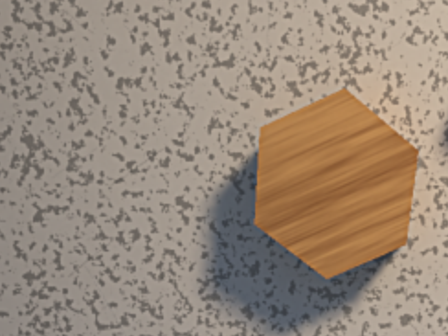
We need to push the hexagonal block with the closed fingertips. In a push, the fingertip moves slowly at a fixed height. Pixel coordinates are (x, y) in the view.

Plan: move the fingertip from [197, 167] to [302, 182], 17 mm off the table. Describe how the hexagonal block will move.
It slides along with almost no turn.
